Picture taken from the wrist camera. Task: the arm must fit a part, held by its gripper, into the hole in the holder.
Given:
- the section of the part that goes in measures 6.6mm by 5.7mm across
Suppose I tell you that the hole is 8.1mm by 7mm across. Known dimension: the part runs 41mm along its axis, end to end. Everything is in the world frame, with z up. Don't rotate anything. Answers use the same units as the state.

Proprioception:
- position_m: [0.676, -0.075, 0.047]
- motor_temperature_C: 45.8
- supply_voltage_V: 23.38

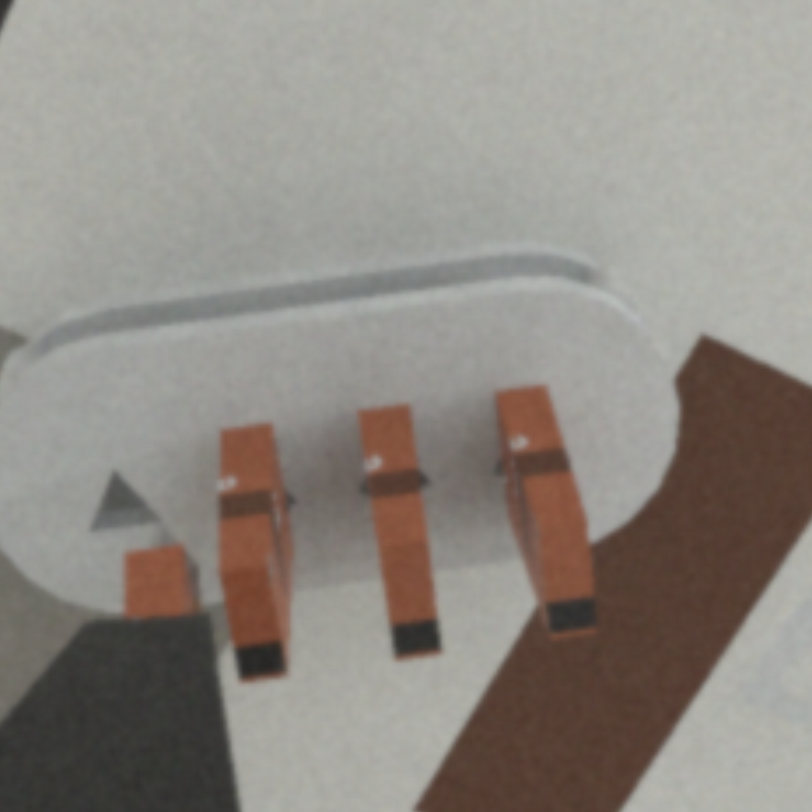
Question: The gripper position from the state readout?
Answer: [0.676, -0.075, 0.047]

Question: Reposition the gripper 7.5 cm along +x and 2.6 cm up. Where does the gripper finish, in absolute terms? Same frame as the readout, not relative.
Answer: [0.751, -0.075, 0.073]

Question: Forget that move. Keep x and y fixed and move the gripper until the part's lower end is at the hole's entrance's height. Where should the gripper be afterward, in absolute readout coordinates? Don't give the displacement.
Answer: [0.676, -0.075, 0.037]
